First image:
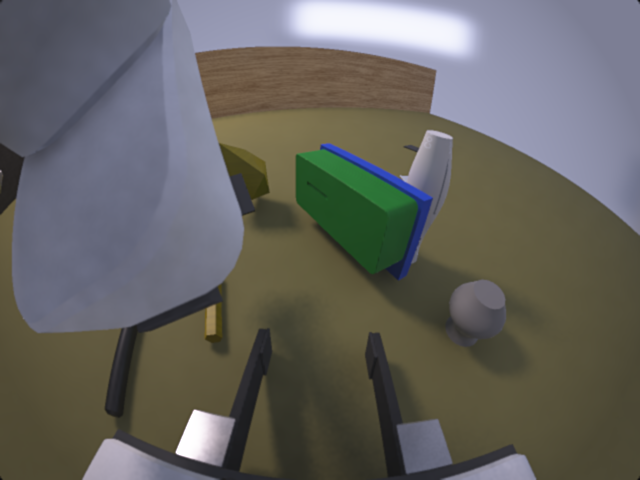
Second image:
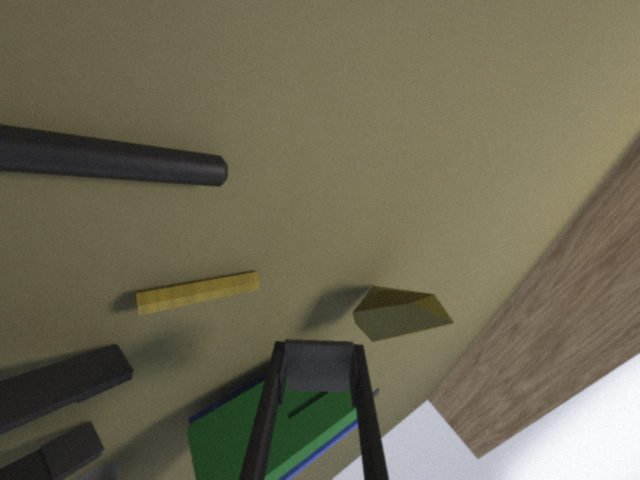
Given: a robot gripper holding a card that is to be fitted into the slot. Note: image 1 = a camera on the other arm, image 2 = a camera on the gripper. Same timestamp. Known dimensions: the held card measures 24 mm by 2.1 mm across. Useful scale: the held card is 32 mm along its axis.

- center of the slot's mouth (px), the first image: [316, 190]
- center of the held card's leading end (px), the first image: [247, 191]
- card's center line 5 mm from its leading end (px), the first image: [239, 194]
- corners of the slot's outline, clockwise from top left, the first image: [306, 180], [327, 196], [327, 200], [306, 184]
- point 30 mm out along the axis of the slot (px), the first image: [271, 201]
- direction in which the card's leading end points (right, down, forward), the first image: [0.87, -0.34, 0.34]
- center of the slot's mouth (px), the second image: [308, 402]
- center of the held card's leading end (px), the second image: [318, 389]
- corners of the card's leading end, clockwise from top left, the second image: [289, 385], [346, 387], [346, 392], [289, 390]
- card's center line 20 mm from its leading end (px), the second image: [318, 361]
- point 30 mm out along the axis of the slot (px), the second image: [307, 379]
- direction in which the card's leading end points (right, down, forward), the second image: [-0.01, 0.83, 0.56]
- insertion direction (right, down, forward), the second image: [-0.02, 0.77, 0.64]
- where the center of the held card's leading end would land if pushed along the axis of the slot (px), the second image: [317, 422]
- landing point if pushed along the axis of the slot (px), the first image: [317, 175]
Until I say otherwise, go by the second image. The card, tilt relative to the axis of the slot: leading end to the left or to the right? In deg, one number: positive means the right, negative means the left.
-0.1
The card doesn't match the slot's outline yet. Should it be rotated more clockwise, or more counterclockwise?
It should be rotated more counterclockwise.
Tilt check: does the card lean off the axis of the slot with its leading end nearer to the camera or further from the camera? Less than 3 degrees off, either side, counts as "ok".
nearer
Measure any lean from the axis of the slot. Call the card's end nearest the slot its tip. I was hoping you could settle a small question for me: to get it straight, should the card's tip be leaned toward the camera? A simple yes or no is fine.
No
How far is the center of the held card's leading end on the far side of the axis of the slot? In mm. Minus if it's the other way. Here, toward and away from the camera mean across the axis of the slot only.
-9.4
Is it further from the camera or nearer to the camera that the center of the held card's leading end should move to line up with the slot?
further
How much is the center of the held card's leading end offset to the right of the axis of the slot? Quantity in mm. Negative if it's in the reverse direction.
4.8
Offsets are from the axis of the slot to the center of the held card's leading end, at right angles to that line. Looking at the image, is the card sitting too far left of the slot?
No
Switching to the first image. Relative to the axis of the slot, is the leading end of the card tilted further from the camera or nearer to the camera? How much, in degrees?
5.1 degrees nearer
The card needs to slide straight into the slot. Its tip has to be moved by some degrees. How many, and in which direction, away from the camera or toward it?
5.1 degrees, away from the camera.
